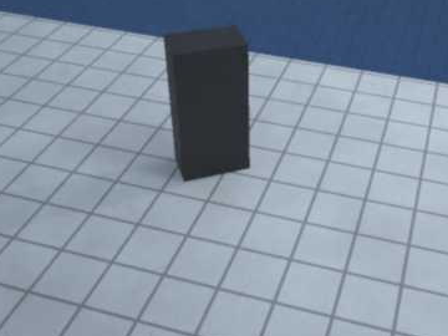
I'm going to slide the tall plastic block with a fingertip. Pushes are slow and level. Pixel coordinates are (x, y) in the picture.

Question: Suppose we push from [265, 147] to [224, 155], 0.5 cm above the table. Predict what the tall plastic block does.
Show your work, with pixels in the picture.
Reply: In the picture, it goes mostly left.
The center of mass is at [209, 105]. Projected to the push's height, it's at [211, 157].
The push's line passes through the center of mass.
Pushing left, through the center of mass, slides it with almost no turn.
Answer: It slides along with almost no turn.
